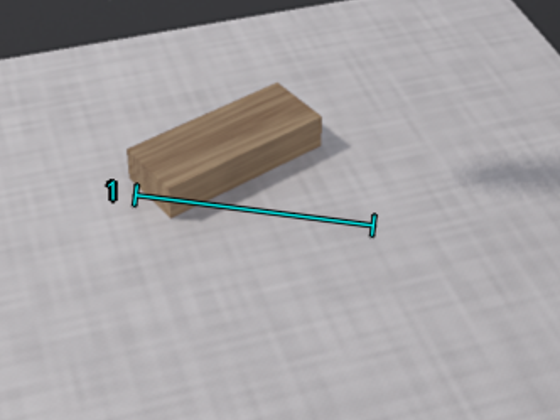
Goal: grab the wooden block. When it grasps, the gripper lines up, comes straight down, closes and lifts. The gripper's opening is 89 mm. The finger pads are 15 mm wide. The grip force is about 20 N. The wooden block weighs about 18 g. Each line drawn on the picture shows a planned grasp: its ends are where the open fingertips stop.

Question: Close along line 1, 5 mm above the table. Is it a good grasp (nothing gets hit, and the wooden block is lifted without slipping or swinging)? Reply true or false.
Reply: false
